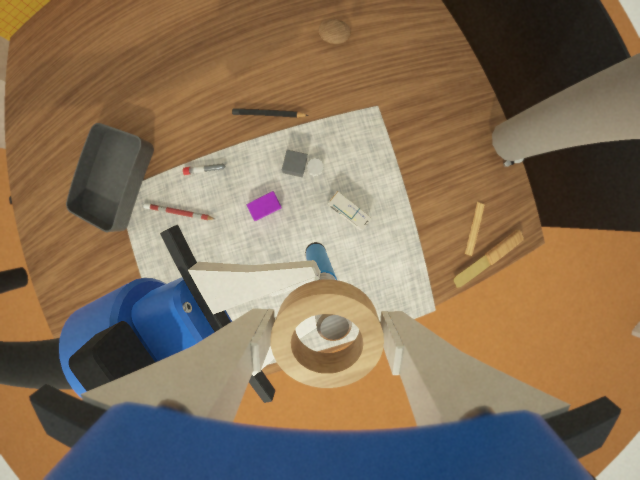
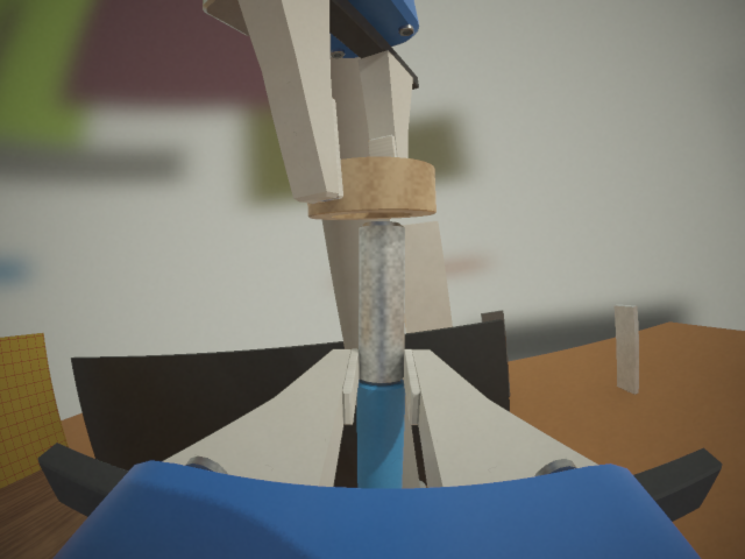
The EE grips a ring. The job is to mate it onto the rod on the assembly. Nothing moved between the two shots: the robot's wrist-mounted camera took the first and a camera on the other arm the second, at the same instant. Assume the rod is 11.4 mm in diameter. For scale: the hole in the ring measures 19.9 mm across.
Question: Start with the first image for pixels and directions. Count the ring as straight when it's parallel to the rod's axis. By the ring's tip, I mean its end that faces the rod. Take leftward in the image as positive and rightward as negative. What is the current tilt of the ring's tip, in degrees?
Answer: -6°

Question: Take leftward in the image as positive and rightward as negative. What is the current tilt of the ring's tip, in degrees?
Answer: -6°

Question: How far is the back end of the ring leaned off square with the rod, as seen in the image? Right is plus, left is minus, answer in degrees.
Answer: -6°

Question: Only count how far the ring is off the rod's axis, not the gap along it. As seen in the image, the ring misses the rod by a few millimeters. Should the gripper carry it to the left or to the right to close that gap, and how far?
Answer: To the right, 2 mm

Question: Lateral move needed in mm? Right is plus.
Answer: 2 mm

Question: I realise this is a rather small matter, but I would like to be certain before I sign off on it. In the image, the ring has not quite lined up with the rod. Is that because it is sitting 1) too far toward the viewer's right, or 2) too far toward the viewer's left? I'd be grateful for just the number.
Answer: 2

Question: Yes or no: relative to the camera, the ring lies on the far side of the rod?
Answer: No

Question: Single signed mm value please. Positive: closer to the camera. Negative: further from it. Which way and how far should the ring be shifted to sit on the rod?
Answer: -2

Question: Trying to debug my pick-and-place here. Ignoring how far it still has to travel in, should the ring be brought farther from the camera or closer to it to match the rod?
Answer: Farther
